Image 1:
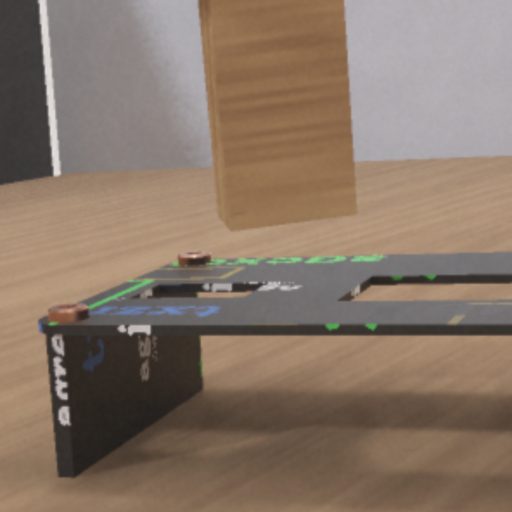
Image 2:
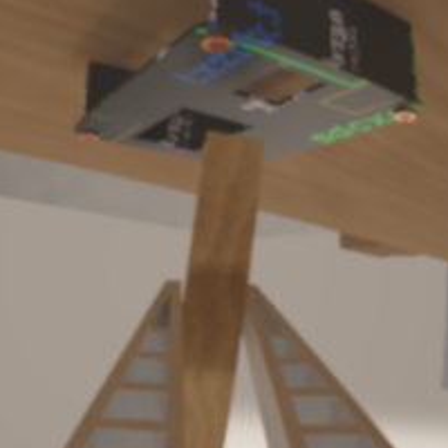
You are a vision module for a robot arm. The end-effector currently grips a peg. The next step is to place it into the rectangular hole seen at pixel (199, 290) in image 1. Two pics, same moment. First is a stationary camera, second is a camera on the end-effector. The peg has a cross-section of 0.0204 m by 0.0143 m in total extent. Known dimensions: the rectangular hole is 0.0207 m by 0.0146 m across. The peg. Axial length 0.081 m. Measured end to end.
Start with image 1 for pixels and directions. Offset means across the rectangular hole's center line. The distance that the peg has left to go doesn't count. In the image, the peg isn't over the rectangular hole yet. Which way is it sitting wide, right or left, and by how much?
Right, 15.1 mm
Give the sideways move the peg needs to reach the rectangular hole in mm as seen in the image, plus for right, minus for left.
-15.1 mm
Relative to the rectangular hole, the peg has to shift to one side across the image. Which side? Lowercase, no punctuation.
left
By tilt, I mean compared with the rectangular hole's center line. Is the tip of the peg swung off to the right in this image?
Yes.
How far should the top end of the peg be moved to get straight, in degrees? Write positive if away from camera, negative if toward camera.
+5°
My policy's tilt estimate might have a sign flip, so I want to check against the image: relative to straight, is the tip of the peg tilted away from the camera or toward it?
The tip is tilted away from the camera.
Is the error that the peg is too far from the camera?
No
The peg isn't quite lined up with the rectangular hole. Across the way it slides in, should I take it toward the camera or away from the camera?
away
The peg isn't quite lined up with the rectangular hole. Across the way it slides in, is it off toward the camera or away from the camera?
toward
